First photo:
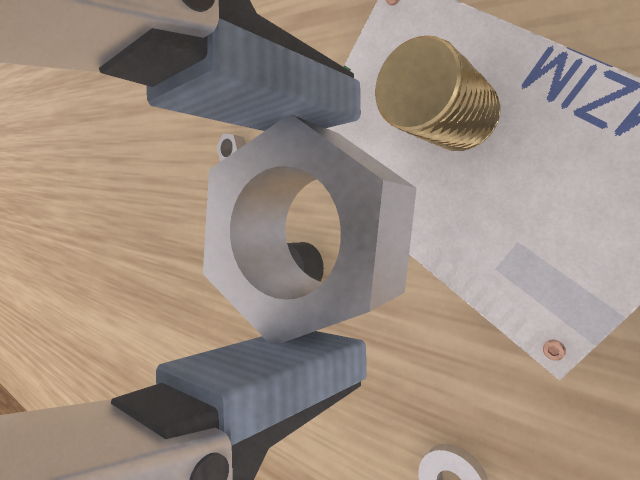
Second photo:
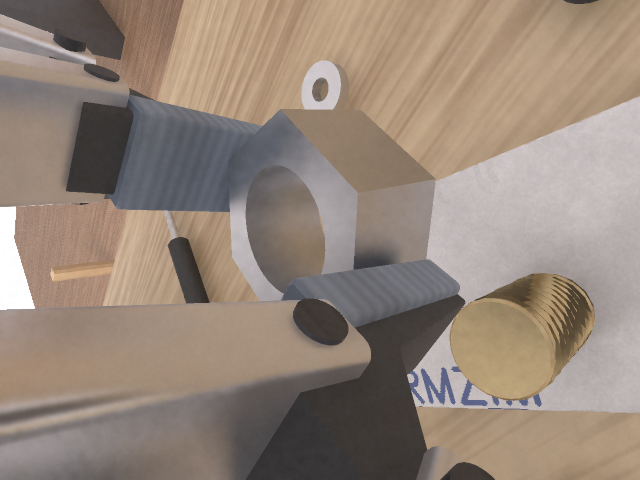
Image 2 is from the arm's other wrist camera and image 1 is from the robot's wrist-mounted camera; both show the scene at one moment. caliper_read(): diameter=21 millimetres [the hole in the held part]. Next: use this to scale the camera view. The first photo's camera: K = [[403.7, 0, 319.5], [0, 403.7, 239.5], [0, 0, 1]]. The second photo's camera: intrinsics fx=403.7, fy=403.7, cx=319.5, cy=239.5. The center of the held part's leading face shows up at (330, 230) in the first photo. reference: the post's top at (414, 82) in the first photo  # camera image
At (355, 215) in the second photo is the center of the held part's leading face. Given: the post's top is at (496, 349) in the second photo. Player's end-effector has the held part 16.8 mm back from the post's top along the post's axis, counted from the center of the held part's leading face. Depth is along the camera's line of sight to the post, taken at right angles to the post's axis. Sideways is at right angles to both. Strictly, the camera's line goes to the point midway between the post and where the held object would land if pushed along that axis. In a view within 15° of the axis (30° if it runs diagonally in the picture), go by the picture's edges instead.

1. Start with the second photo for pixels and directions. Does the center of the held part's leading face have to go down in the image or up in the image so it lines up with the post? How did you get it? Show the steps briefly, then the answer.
Leading end at (355, 215), post at (496, 349)
Gap along the axis ≈ 16.8 mm
Pushed straight on, it lands at (405, 211)
Its miss has a component of 159.0 px up in the image
Scale that way ≈ 5.09 px/mm
Offset = 159.0 / 5.09 = 31.2 mm
Answer: Down
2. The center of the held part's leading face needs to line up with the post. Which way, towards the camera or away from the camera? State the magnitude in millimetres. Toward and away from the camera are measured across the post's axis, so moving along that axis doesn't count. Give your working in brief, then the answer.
The second photo: leading end at (355, 215), post at (496, 349)
The first photo: leading end at (330, 230), post at (414, 82)
Let g be the gap along the axis, d the offset away from the second photo's camera, and s the offset downward in the second photo
s ≈ -31.2 mm
In the second photo it looks 3.6 mm out along the axis: 0.47 g + 0.81 d + 0.34 s = 3.6
In the first photo it looks -1.9 mm out along the axis: 0.5 g - 0.86 d + 0.11 s = -1.9
Solving: g = 16.6 mm, d = 7.9 mm
Answer: Towards, 7.9 mm
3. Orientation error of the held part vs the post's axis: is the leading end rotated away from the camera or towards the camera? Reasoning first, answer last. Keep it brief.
Leading end at (355, 215)
10 mm back along its center line: (314, 224)
If it were straight, that would be at (317, 218)
The difference has a component of 5.5 px away from the camera
At about 4.43 px/mm, that's 5.5 / 4.43 = 1.2 mm
Its back end leans asin(1.2 / 10) = 7° that way, so its leading end points towards the camera
Answer: Towards
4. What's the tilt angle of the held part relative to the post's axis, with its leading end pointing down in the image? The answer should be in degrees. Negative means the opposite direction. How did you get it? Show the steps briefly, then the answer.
Leading end at (355, 215)
10 mm back along its center line: (314, 224)
If it were straight, that would be at (317, 218)
The difference has a component of 4.0 px down in the image
At about 5.82 px/mm, that's 4.0 / 5.82 = 0.7 mm
Its back end leans asin(0.7 / 10) = 4° that way, so its leading end points up in the image
Answer: -4
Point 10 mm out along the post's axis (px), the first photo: (392, 68)
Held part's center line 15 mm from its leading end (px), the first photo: (287, 232)
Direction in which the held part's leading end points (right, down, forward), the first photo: [0.48, -0.05, 0.87]
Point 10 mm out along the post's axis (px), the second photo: (473, 366)
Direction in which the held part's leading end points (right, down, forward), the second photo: [0.75, -0.20, 0.63]
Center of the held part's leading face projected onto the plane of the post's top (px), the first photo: (373, 229)
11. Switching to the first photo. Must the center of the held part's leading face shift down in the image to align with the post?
No
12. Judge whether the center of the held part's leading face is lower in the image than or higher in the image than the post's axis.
Lower
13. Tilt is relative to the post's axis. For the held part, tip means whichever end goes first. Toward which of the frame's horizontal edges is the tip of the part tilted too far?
Toward the bottom edge
